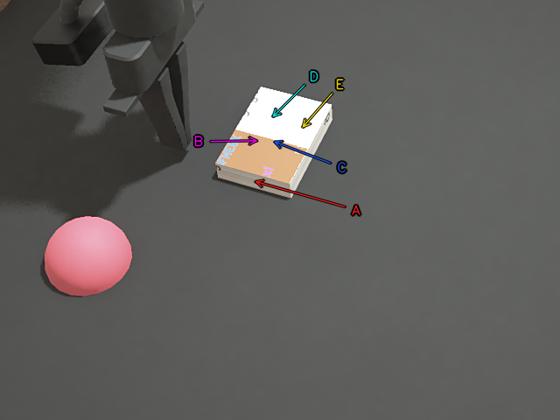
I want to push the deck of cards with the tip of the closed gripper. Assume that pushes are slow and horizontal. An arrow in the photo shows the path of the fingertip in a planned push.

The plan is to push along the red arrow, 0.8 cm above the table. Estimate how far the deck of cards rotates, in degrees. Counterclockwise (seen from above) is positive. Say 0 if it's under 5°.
-32

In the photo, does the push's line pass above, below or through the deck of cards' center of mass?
Below it

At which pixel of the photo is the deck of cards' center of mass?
(275, 140)

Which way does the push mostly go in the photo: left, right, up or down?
left

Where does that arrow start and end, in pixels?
From (345, 206) to (255, 181)
